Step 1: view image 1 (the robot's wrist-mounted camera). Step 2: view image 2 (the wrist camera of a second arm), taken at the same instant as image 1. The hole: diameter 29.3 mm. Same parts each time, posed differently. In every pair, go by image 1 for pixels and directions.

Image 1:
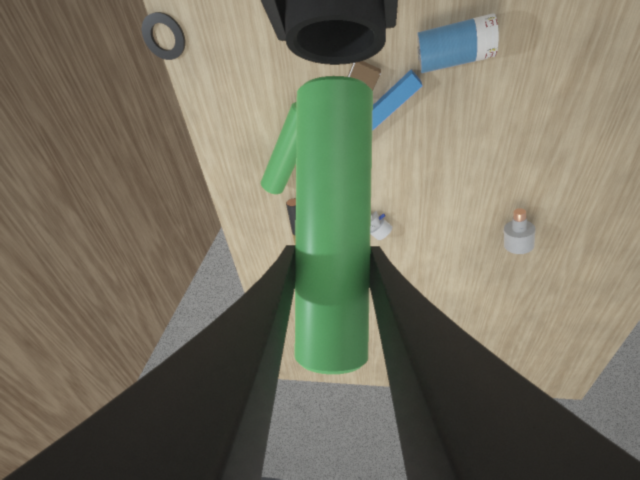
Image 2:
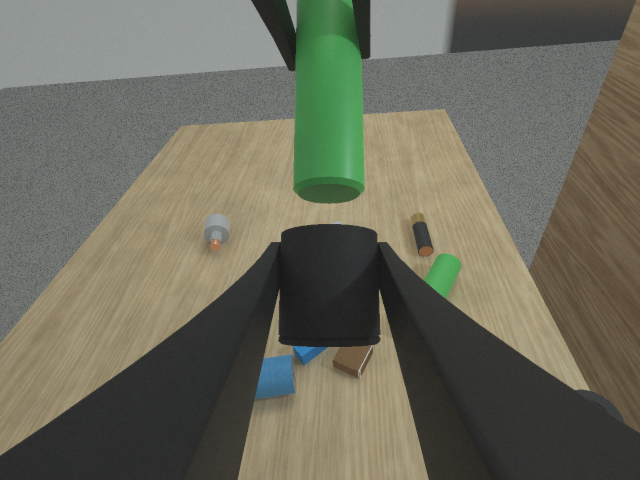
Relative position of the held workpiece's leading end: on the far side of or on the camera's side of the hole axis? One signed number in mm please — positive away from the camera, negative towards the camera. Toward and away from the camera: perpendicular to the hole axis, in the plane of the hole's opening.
0.0
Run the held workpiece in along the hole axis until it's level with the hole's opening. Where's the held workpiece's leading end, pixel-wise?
(335,43)

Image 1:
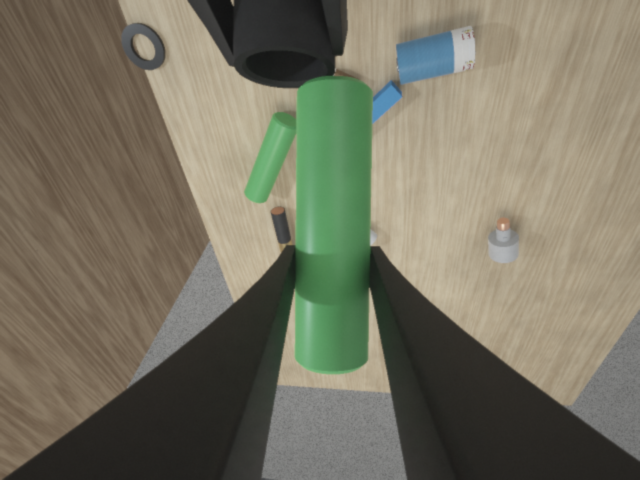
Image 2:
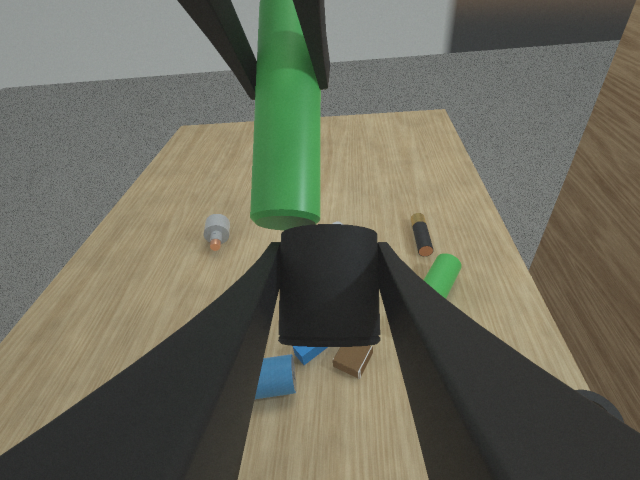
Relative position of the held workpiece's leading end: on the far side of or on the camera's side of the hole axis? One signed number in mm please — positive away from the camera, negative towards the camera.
0.3
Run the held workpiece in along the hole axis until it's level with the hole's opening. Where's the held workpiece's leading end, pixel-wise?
(335,72)

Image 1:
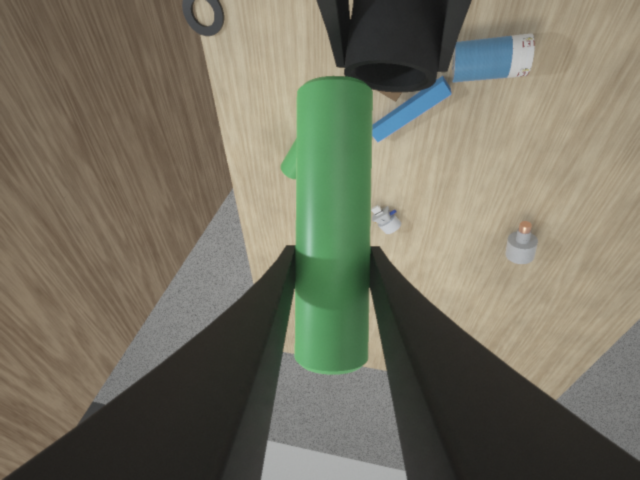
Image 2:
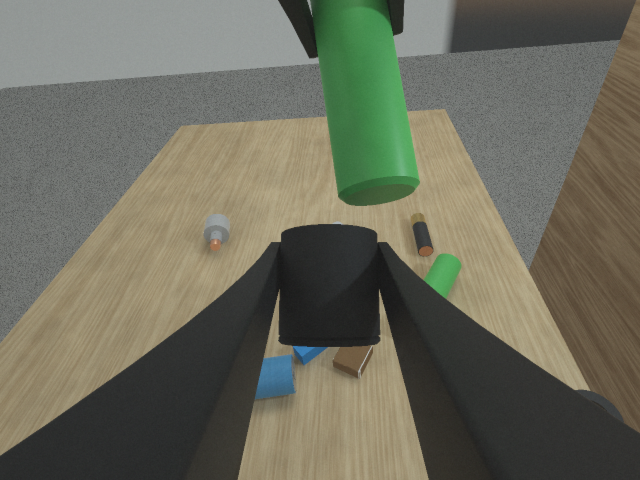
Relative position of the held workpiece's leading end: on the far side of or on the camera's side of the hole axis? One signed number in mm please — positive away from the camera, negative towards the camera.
-13.6
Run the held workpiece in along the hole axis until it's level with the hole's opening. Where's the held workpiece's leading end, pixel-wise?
(338,60)

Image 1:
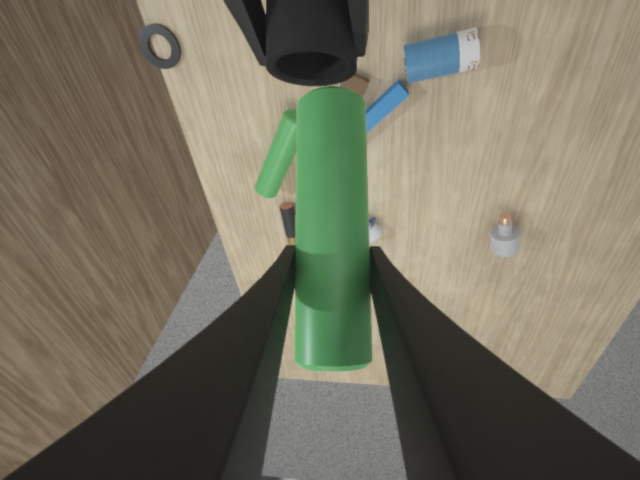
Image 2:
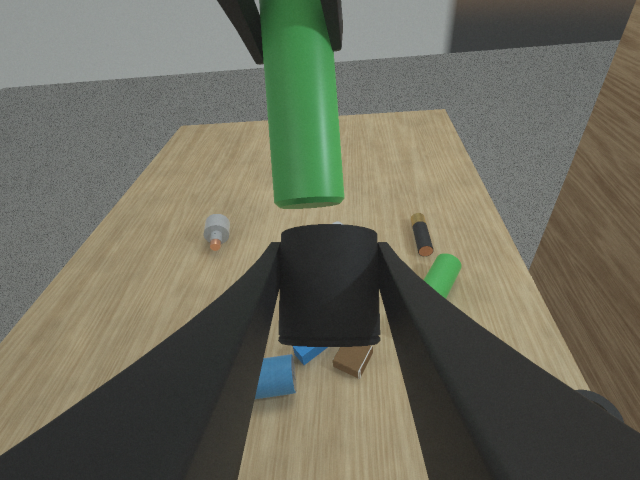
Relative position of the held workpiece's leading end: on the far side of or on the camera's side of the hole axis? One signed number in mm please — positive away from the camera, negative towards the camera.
1.3
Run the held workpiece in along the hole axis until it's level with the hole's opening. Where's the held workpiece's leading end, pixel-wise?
(331,71)
